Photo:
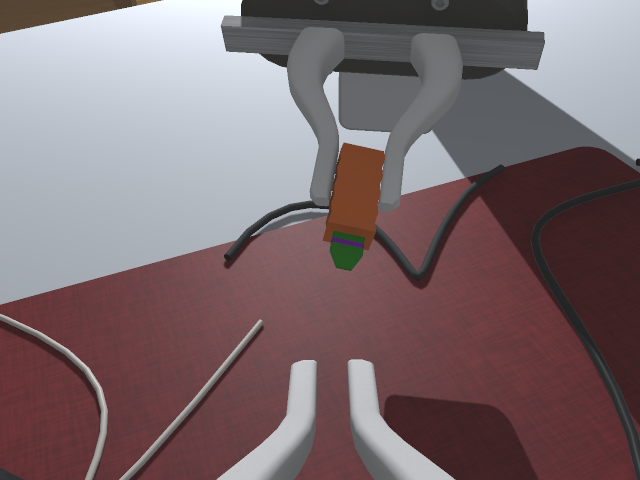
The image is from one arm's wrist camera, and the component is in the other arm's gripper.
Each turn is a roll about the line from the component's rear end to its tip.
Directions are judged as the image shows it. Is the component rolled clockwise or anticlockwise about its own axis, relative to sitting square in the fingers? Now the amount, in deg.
12° clockwise
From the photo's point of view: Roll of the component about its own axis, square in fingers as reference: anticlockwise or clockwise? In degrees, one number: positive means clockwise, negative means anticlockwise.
12
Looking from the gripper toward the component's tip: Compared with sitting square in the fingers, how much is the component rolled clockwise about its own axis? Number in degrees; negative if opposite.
-12
